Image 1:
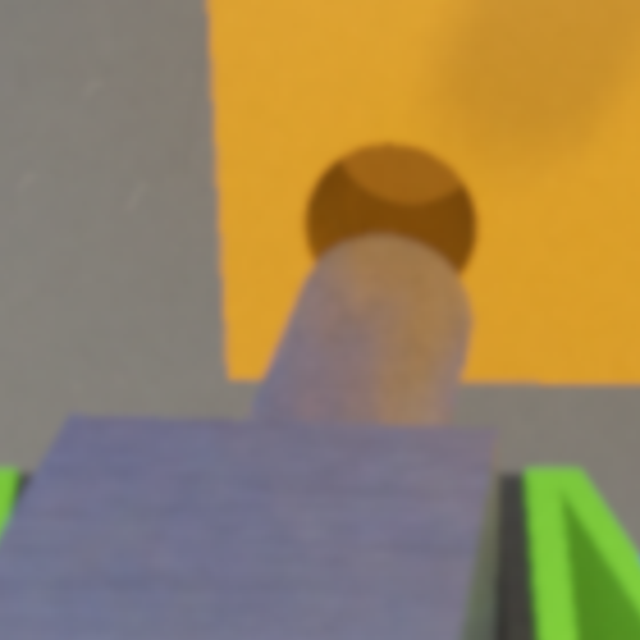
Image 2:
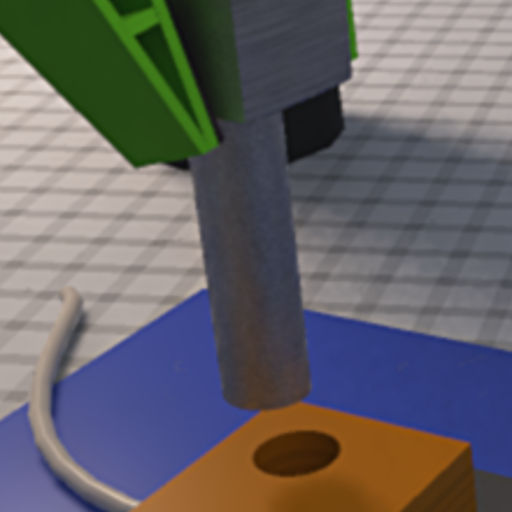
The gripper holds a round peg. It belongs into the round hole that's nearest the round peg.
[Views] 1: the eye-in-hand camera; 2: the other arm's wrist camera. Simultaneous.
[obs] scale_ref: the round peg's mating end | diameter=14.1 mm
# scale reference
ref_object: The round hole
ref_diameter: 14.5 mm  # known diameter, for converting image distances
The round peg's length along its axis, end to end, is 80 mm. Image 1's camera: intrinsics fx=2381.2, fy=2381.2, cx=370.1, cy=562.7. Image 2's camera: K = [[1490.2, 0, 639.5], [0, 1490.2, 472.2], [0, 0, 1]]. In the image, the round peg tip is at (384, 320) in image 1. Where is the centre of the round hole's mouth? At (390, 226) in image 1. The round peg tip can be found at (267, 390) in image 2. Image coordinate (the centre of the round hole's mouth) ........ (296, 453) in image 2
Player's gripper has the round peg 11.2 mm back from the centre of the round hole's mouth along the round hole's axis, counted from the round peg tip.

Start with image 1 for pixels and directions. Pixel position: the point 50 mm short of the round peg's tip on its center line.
(288, 616)

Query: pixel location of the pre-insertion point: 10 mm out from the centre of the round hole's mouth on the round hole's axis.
(382, 269)

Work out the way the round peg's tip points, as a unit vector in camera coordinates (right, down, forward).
[0.12, -0.45, 0.88]

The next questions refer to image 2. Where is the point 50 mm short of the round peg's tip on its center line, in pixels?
(229, 84)

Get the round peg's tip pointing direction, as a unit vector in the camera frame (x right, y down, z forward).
[-0.02, 0.86, 0.51]

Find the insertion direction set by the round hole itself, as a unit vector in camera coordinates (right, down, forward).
[0.01, 0.84, 0.54]

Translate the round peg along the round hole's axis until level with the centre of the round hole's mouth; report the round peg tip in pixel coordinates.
(277, 448)

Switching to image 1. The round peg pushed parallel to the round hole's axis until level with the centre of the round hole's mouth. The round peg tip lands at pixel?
(393, 270)

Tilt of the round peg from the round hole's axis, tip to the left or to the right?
right

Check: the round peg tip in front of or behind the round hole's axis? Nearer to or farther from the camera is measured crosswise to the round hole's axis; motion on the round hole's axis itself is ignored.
behind

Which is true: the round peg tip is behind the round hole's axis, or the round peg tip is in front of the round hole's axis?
behind

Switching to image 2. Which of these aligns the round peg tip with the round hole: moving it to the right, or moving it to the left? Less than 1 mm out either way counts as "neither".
right

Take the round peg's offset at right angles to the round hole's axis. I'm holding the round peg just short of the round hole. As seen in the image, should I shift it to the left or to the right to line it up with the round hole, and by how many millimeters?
To the right, 3.0 mm
